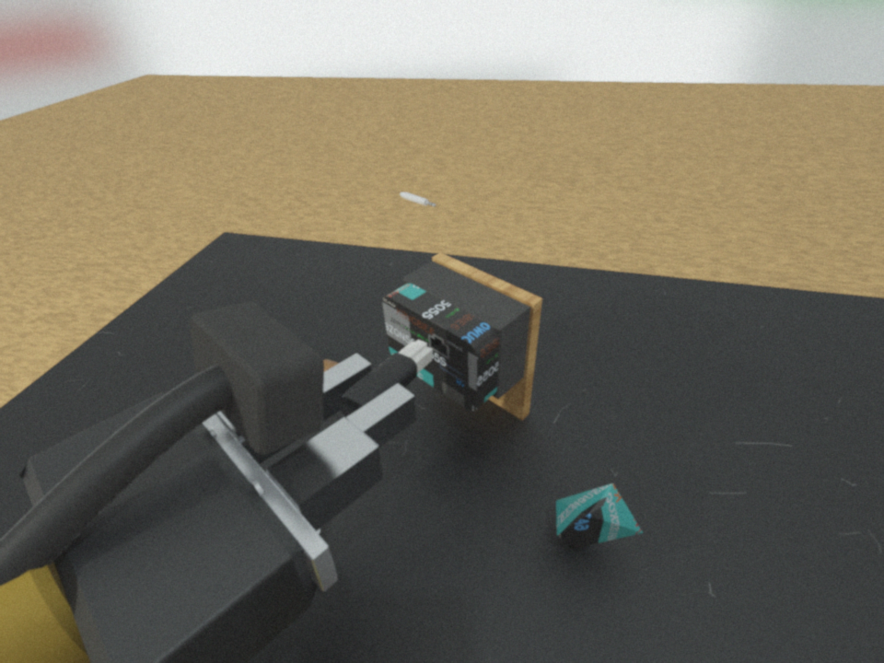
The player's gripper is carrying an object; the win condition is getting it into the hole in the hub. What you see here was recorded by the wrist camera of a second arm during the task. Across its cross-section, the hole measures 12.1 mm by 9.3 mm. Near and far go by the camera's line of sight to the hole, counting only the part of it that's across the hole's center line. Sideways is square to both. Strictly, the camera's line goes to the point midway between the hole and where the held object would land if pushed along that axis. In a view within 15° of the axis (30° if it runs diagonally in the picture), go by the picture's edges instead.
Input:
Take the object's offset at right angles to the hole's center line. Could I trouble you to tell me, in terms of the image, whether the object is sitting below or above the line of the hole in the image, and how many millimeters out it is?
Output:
Above, 3 mm

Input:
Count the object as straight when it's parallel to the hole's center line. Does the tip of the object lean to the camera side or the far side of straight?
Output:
It leans to the far side, by 15.4°.

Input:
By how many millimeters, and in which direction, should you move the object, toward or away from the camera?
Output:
4 mm away from the camera

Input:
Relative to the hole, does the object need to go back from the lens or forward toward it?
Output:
Back from the lens, 4 mm.
